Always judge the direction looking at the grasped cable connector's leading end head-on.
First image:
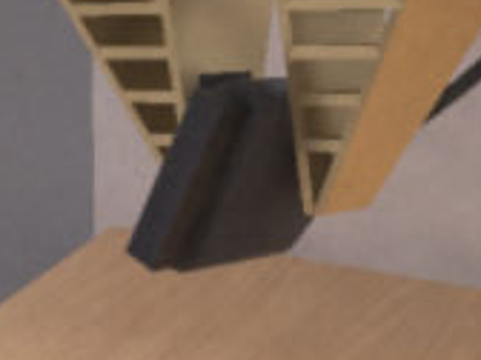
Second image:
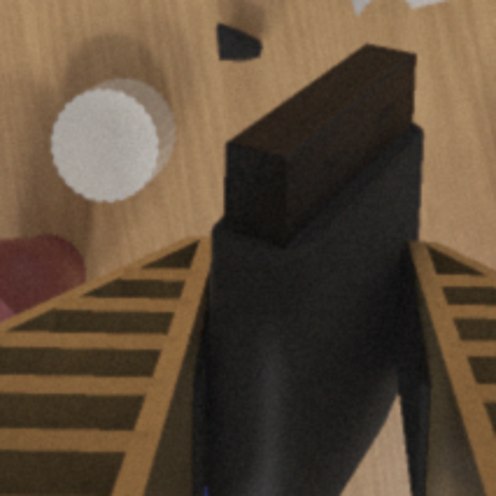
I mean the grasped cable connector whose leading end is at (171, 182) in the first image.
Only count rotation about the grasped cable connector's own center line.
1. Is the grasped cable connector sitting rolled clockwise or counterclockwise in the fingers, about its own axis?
Clockwise
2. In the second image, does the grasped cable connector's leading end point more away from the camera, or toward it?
Toward
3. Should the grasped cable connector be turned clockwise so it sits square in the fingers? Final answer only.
No
